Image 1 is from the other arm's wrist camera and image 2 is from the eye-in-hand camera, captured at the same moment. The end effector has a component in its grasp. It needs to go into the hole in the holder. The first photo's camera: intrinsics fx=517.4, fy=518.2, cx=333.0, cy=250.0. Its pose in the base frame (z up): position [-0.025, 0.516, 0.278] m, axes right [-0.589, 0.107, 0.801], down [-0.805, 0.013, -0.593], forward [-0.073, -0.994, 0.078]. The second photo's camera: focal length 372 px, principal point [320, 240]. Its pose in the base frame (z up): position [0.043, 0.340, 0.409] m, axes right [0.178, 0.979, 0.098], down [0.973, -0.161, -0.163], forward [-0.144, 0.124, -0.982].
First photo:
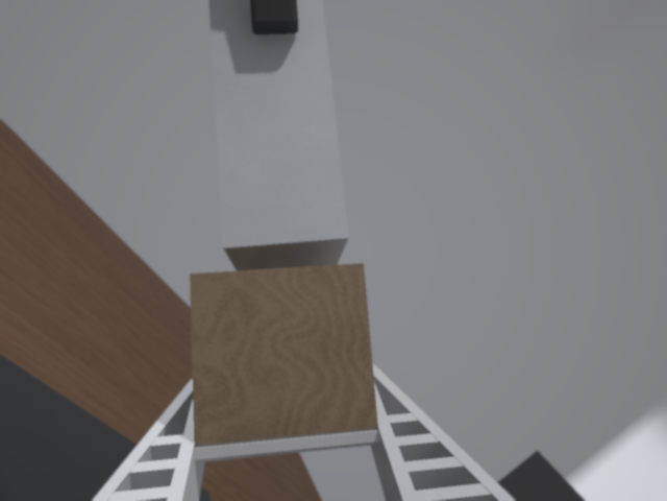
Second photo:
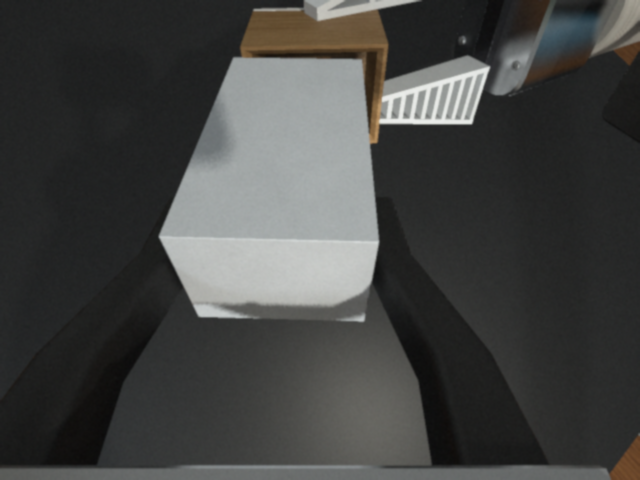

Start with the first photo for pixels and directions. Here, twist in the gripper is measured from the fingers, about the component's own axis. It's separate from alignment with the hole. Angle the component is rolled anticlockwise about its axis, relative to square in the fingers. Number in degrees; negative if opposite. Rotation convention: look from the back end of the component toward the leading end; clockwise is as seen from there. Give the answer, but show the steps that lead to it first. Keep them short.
Across its leading end, its midline runs from [232, 265] to [341, 256]
Square in the fingers, that would run from [232, 265] to [341, 256]
So it's rolled about 0°
Answer: 0
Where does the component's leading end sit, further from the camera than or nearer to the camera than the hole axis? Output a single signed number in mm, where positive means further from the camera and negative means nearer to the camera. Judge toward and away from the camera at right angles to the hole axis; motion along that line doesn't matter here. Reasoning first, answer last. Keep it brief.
The first photo: leading end at [287, 260], hole at [279, 282]
The second photo: leading end at [299, 102], hole at [315, 99]
Let g be the gap along the axis, d the offset away from the first photo's camera, and s the offset to the right in the first photo
s ≈ 2.9 mm
In the first photo it looks 6.4 mm out along the axis: 0.99 g - 0.13 d = 6.4
In the second photo it looks -6.1 mm across the axis (right is positive): -1.0 d - 0.03 s = -6.1
Solving: g = 7.3 mm, d = 6.0 mm
Answer: 6.0
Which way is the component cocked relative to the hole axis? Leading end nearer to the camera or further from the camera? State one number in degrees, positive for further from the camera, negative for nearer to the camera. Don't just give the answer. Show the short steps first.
Leading end at [287, 260]
50 mm back along its center line: [274, 109]
If it were straight, that would be at [278, 107]
The difference has a component of 2.3 px further from the camera
At about 1.42 px/mm, that's 2.3 / 1.42 = 1.6 mm
Its back end leans asin(1.6 / 50) = 2° that way, so its leading end points nearer to the camera
Answer: -2
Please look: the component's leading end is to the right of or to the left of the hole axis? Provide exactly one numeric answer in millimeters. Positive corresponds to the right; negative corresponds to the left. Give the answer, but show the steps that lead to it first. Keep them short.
Leading end at [287, 260], hole at [279, 282]
Gap along the axis ≈ 7.3 mm
Pushed straight in, it lands at [289, 284]
Its miss has a component of 9.7 px to the right
Scale that way ≈ 3.41 px/mm
Offset = 9.7 / 3.41 = 2.8 mm
Answer: 2.8
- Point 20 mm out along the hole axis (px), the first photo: [275, 215]
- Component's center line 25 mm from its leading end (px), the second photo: [294, 140]
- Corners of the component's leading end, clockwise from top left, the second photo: [233, 57], [361, 59], [355, 140], [247, 138]
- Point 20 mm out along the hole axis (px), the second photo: [315, 126]
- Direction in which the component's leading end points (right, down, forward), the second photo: [0.03, -0.76, 0.65]
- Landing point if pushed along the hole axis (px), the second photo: [300, 93]
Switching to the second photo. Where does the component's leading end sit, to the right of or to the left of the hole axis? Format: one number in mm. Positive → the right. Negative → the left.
-6.3
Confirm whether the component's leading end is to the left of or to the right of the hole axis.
Left
